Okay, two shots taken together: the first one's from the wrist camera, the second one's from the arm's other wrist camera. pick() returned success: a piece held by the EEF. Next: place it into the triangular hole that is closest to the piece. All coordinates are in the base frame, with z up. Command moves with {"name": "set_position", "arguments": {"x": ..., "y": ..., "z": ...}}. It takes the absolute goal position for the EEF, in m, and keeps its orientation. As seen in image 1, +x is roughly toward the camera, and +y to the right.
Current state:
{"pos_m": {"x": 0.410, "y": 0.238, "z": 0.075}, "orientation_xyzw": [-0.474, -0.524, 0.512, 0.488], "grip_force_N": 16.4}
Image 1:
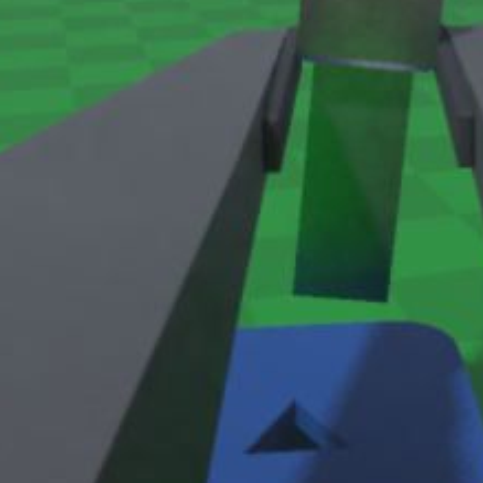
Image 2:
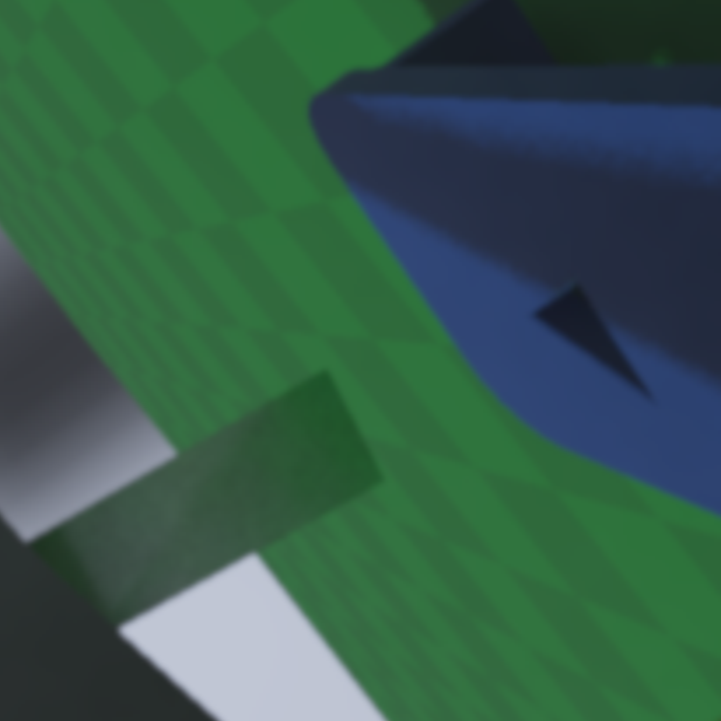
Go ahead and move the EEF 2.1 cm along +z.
{"name": "set_position", "arguments": {"x": 0.410, "y": 0.238, "z": 0.096}}
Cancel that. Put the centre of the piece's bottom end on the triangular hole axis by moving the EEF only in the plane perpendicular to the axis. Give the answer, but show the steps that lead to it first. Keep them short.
Now at {"x": 0.410, "y": 0.238, "z": 0.075}
Move by {"x": 0.003, "y": -0.006, "z": 0.000}
x: 0.410 + 0.003 = 0.413
y: 0.238 - 0.006 = 0.232
z: 0.075 + 0.000 = 0.075
Final answer: {"name": "set_position", "arguments": {"x": 0.413, "y": 0.232, "z": 0.075}}
